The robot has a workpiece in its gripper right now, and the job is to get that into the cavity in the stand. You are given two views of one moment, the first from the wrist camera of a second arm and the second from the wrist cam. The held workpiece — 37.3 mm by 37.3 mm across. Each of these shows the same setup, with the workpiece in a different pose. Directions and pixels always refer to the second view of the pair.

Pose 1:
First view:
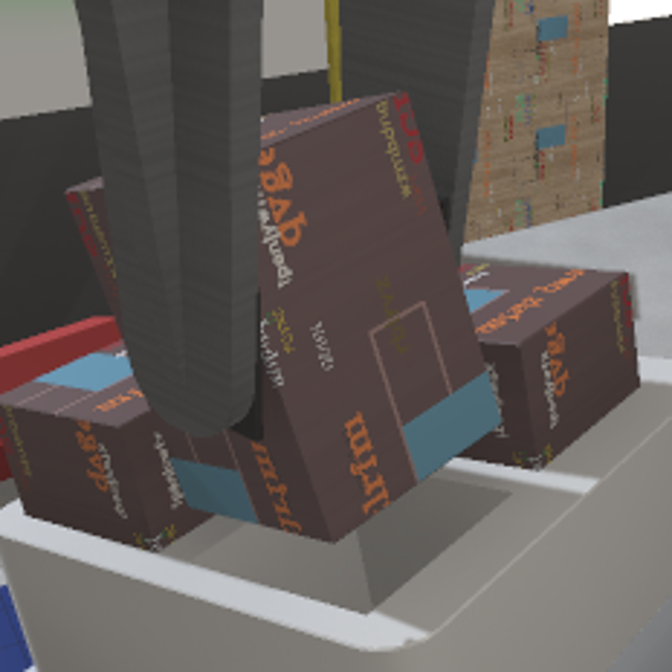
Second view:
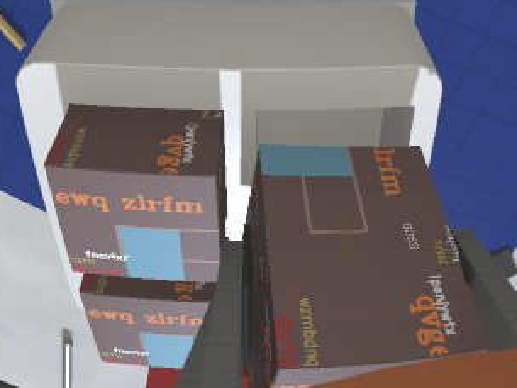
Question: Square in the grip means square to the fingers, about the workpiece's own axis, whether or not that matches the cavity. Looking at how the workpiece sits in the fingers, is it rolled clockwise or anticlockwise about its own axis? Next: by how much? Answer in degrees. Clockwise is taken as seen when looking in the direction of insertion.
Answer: 7° clockwise

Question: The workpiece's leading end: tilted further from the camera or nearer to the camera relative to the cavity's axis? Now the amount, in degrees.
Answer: 6° nearer

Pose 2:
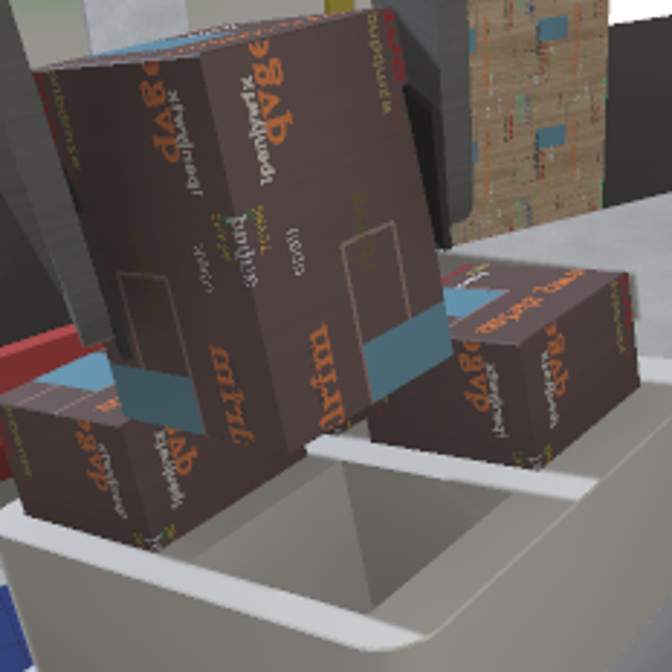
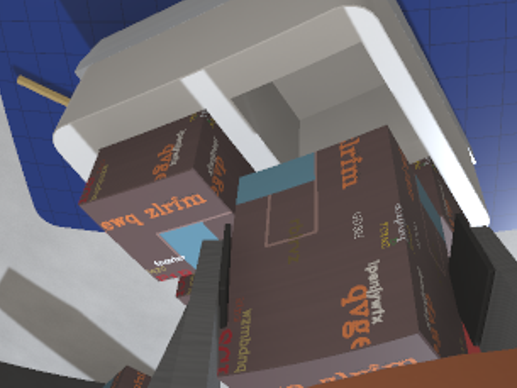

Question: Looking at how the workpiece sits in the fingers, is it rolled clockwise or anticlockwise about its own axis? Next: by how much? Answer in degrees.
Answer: 28° anticlockwise

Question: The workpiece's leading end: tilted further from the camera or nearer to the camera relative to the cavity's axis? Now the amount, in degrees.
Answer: 0°

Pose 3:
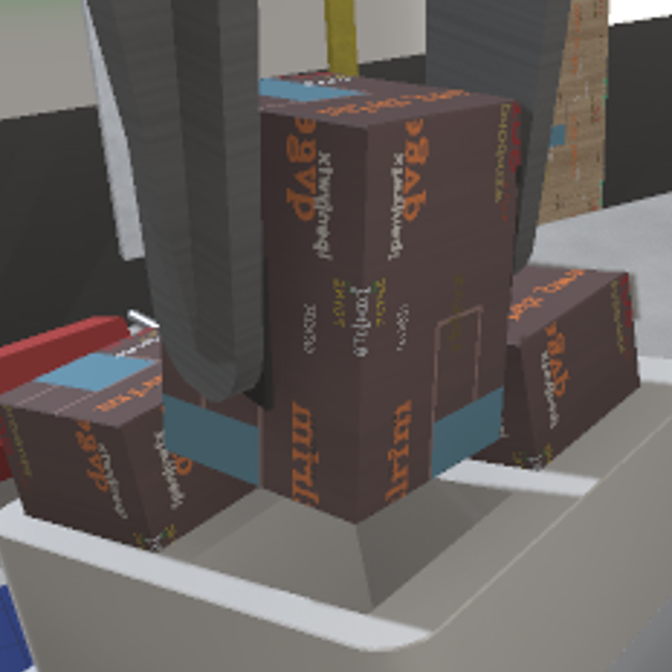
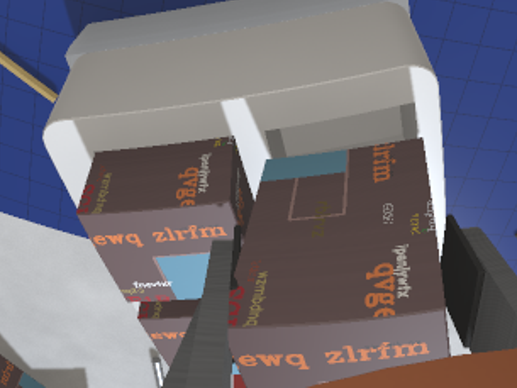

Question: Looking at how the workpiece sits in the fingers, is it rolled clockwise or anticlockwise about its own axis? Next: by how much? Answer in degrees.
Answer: 13° anticlockwise

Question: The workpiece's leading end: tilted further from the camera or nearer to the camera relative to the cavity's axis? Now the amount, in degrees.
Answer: 10° further

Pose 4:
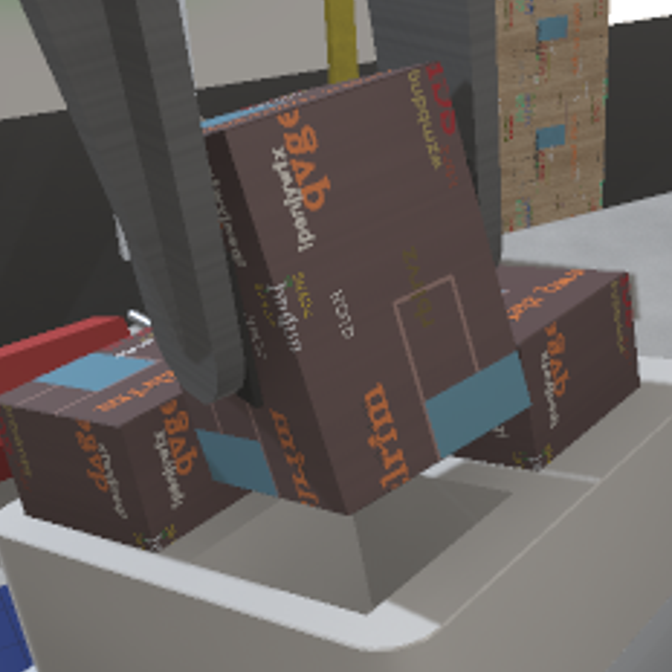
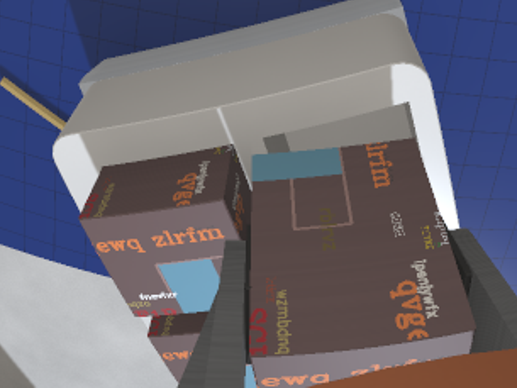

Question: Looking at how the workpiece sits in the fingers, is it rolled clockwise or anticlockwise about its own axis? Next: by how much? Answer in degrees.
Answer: 6° anticlockwise

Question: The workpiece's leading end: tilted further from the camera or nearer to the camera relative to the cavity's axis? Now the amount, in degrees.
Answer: 7° nearer
